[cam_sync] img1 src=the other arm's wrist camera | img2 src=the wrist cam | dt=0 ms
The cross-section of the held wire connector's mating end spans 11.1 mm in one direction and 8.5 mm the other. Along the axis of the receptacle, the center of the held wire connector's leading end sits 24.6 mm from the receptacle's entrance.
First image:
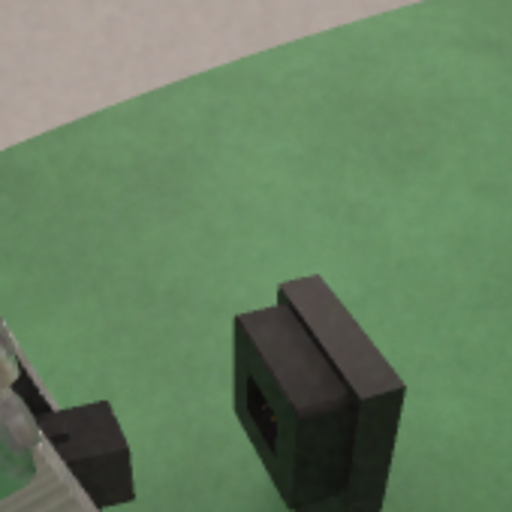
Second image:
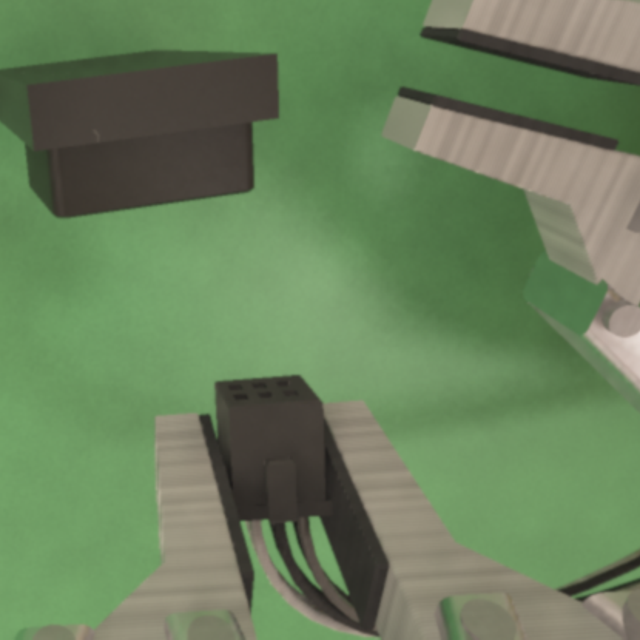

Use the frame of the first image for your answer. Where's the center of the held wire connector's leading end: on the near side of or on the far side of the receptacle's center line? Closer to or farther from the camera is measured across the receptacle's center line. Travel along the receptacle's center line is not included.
Near side

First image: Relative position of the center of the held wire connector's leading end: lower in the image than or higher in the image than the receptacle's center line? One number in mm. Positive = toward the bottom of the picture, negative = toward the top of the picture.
-1

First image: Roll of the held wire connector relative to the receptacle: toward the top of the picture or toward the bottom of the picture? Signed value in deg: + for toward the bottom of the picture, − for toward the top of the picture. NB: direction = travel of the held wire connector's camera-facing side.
-9.4

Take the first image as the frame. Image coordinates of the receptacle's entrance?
[261, 413]

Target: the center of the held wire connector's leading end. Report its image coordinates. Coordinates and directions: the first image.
[122, 449]

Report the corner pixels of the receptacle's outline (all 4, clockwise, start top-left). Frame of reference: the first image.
[247, 369], [277, 418], [275, 458], [247, 409]

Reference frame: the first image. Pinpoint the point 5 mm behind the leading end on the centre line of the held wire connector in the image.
[84, 457]

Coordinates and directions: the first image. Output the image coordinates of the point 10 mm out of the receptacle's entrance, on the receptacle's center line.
[201, 430]

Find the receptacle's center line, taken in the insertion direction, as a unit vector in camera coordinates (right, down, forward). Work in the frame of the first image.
[0.94, -0.26, 0.24]

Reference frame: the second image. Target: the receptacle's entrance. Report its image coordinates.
[133, 189]

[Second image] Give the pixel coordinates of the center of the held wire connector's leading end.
[266, 389]

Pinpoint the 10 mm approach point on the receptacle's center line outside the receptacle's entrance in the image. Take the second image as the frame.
[138, 262]

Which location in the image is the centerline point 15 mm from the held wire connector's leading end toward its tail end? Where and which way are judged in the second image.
[270, 499]

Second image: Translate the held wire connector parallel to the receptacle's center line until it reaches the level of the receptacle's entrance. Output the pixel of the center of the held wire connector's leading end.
[259, 196]

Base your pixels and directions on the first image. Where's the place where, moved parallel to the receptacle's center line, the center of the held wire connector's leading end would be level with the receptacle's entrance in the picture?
[295, 399]

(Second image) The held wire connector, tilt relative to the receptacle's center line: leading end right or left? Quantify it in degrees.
Right, 0.1 deg
